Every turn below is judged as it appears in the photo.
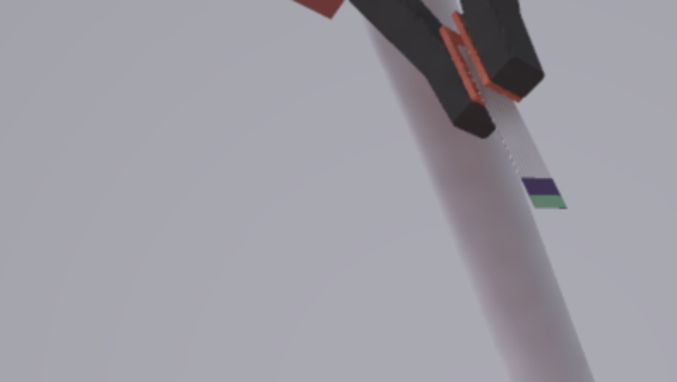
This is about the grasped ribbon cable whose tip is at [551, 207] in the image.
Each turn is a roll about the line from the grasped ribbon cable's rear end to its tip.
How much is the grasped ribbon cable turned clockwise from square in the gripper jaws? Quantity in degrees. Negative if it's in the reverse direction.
-18

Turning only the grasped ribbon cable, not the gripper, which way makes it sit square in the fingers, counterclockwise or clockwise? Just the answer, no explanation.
Clockwise

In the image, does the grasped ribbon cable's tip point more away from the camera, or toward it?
Toward
